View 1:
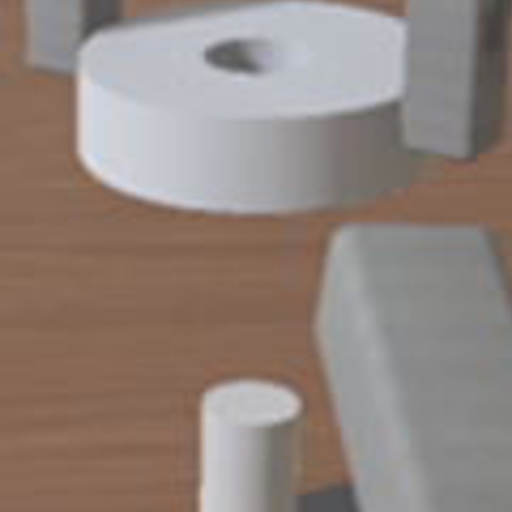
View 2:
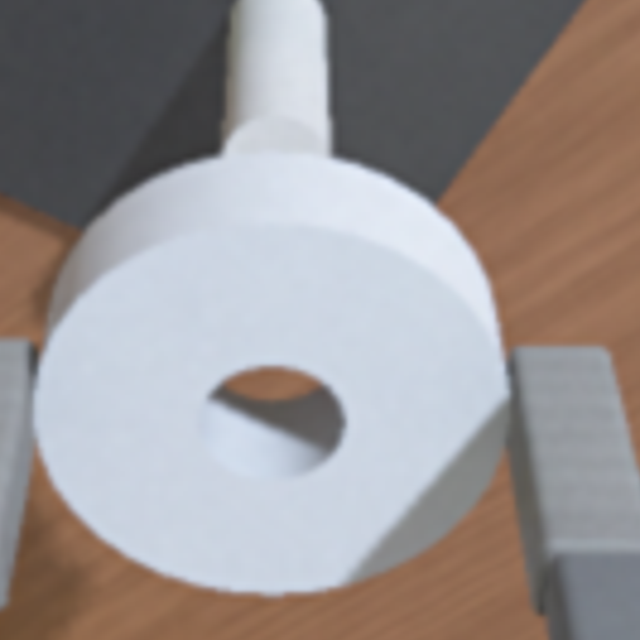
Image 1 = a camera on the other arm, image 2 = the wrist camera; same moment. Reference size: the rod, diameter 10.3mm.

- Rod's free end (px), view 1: (251, 403)
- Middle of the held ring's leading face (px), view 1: (256, 148)
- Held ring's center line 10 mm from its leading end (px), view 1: (258, 56)
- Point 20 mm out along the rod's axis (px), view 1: (254, 232)
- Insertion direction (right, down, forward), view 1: [0.05, 0.91, 0.40]
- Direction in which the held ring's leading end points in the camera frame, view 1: [0.06, 0.91, 0.41]
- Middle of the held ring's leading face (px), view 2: (272, 346)
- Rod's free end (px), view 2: (276, 163)
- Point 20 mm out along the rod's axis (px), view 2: (275, 281)
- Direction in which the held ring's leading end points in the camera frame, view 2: [-0.01, -0.61, 0.79]
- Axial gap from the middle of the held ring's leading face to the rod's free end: 29.6 mm
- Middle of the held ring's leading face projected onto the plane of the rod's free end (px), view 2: (274, 161)
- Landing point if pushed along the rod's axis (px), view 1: (251, 404)
